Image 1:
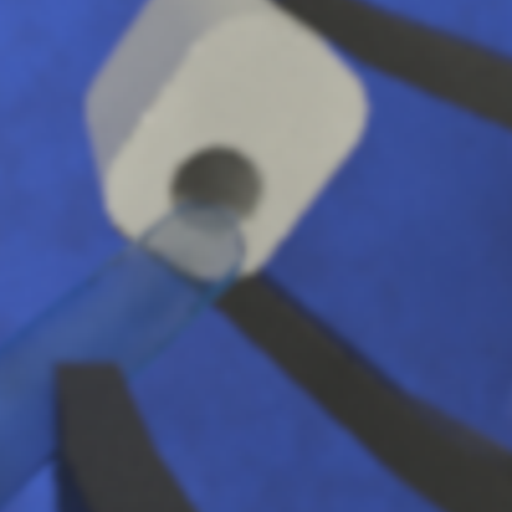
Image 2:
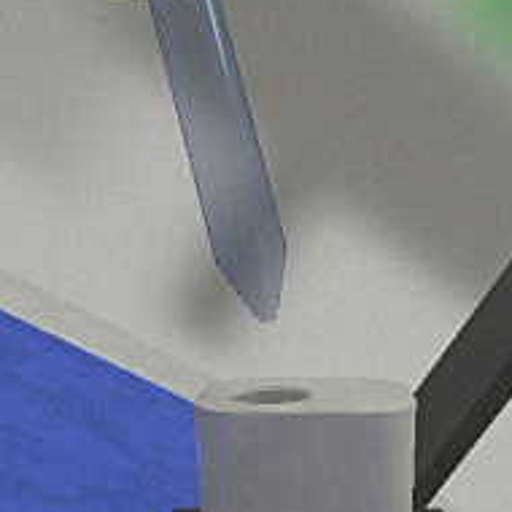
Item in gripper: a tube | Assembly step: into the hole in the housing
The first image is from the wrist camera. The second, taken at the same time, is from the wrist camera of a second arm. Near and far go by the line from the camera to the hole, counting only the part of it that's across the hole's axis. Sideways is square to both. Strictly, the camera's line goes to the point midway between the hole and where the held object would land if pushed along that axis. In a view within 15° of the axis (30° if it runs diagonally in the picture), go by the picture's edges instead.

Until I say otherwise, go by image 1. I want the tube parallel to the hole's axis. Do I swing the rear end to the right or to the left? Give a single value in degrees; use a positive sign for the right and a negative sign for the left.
25

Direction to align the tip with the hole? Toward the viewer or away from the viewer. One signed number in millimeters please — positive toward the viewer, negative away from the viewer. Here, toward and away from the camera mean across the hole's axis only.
-0.1
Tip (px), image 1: (229, 221)
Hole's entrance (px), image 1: (215, 192)
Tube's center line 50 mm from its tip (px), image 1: (69, 362)
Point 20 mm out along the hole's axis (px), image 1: (238, 241)
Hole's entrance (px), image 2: (269, 394)
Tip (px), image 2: (268, 319)
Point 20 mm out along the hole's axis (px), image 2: (266, 272)
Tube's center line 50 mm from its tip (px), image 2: (195, 43)
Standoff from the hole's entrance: 12.6 mm
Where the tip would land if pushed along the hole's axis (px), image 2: (270, 394)
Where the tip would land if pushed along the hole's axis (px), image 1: (215, 191)
